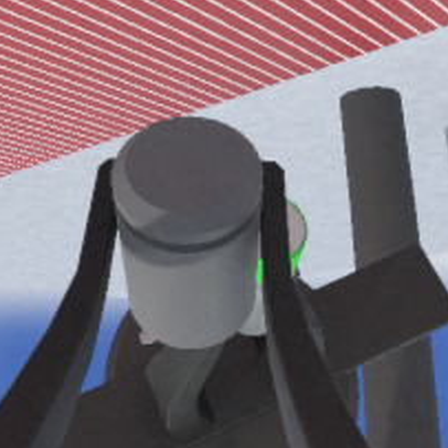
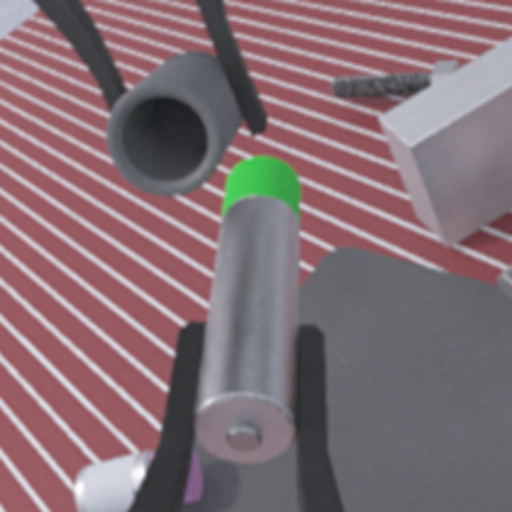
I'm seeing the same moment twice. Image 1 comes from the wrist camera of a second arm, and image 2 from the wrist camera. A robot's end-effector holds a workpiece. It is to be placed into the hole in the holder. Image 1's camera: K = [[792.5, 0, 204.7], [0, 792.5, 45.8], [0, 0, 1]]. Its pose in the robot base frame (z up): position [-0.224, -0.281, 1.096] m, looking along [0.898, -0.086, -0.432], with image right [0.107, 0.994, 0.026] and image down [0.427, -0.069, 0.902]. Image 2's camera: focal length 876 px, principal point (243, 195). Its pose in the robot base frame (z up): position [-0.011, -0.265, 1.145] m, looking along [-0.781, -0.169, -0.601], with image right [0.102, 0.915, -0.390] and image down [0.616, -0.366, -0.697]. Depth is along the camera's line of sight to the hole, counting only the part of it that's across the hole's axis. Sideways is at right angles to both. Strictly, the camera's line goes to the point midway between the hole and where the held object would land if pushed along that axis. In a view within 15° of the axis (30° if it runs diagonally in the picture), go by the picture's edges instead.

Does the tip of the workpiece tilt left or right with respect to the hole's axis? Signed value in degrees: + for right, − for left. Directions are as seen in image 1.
2.2
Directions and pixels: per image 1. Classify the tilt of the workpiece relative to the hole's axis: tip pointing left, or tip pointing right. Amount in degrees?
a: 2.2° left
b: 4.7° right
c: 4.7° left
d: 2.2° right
d
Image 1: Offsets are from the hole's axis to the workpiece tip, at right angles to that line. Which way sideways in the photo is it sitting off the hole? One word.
right
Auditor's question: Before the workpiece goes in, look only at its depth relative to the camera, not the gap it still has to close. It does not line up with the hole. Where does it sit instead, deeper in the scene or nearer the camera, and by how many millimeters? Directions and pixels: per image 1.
Deeper in the scene, 11.3 mm
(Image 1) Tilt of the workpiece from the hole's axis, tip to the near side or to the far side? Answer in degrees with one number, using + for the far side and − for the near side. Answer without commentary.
-15.4
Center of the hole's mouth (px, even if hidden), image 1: (192, 289)
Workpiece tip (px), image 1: (271, 227)
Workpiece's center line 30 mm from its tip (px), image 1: (257, 287)
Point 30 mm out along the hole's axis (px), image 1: (196, 391)
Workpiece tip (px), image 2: (263, 186)
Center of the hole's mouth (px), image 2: (163, 141)
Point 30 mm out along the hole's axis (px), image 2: (100, 215)
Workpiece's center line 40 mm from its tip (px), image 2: (246, 401)
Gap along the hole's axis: 1.4 mm
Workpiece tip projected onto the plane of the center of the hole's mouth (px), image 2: (264, 183)
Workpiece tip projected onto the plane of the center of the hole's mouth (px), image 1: (272, 222)
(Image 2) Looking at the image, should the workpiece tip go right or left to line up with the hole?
Left
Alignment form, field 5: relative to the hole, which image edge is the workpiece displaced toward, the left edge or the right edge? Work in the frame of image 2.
Right edge
